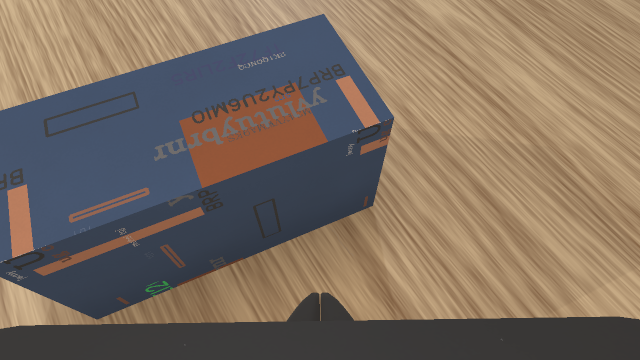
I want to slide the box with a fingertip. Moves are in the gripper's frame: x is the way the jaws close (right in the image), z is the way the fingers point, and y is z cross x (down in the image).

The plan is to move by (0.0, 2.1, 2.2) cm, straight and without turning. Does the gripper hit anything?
No
